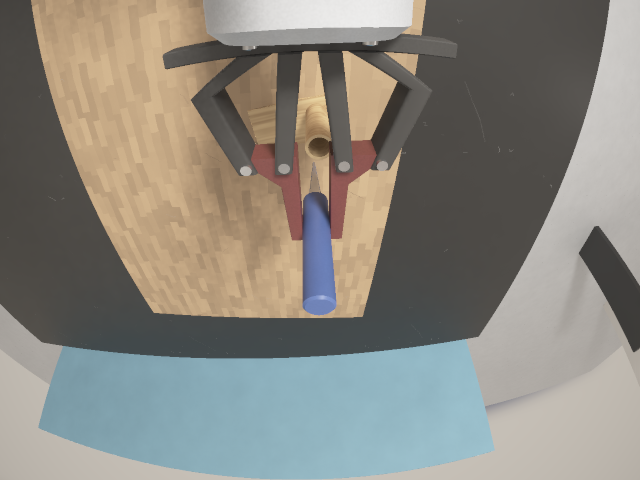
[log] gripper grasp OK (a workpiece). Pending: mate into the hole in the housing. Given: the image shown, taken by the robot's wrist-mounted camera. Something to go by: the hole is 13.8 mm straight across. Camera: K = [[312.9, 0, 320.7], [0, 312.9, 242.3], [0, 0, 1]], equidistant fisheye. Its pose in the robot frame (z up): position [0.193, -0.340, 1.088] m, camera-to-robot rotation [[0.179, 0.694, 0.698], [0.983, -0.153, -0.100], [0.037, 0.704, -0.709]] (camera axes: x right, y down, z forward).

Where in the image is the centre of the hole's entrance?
[319, 147]
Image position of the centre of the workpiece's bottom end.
[313, 162]
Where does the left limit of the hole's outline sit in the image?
[308, 148]
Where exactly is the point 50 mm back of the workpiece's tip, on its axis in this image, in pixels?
[315, 213]
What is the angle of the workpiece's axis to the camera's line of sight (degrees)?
30°
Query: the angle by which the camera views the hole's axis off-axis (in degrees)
27°
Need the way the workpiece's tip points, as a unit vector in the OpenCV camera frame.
[-0.04, -0.70, 0.71]
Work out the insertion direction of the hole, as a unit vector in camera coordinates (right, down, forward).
[-0.04, -0.70, 0.71]
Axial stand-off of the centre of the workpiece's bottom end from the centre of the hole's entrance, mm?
2.0 mm
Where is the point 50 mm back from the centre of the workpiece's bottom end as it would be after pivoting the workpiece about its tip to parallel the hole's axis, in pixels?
[315, 213]
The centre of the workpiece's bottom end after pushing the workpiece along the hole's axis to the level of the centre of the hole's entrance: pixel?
[313, 161]
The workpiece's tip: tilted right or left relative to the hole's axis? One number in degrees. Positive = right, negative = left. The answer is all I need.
0
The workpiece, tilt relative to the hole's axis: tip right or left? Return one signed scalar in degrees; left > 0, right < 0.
0
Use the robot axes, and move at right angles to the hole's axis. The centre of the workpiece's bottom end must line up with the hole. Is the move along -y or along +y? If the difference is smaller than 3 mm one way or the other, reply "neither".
+y
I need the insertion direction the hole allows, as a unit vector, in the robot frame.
[0.00, 0.00, -1.00]
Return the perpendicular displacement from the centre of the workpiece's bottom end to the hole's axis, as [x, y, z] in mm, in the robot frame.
[-9.2, 5.3, 0.0]
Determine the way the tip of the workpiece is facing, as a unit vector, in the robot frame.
[0.00, 0.00, -1.00]
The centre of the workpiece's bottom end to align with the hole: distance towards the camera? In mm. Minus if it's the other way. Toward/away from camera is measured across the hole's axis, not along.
9.9
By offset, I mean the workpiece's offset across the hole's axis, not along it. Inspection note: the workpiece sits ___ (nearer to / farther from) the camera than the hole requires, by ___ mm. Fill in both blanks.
Farther from, 9.9 mm
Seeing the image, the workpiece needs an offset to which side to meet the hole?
The right
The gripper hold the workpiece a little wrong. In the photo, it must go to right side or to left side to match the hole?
Right side
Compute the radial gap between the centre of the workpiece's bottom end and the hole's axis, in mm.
10.6 mm
